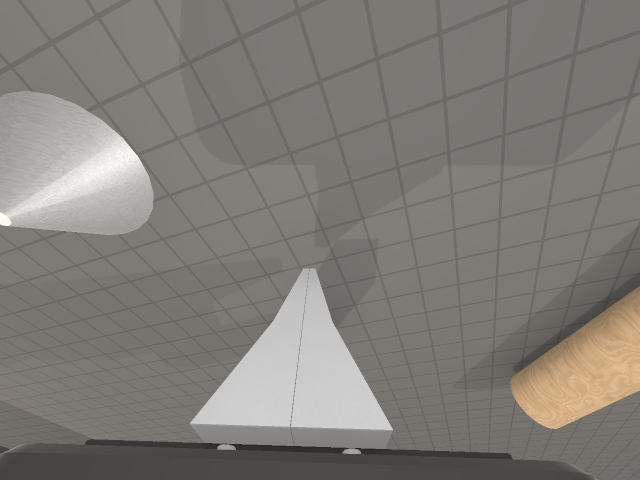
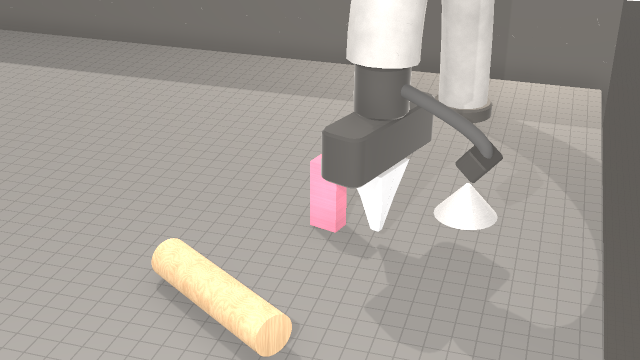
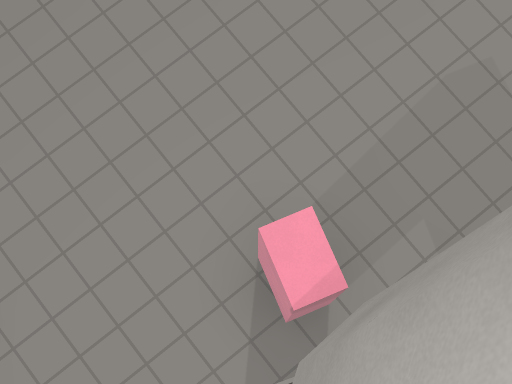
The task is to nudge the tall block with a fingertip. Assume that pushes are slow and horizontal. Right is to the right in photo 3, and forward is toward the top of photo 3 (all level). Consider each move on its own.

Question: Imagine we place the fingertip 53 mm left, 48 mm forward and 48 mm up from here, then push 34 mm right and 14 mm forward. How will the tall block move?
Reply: It starts to tip over.

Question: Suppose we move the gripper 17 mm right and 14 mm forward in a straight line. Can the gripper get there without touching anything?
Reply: Yes.

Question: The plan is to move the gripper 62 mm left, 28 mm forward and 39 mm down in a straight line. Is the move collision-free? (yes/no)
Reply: no
